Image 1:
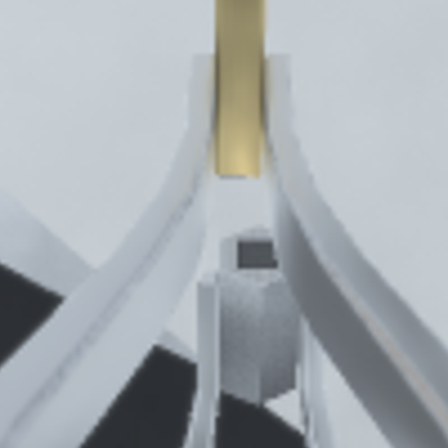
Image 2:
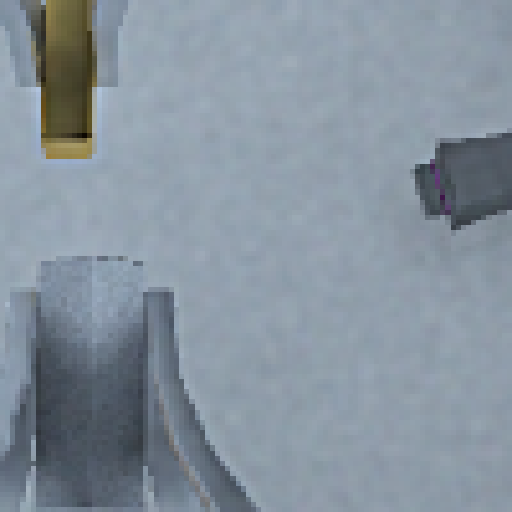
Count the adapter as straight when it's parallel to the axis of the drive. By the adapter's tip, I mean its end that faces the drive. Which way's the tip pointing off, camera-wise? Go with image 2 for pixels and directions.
Toward the camera.

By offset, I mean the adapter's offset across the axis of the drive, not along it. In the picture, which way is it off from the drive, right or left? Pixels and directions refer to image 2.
right

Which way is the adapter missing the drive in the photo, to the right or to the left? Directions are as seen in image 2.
It's missing it to the right.
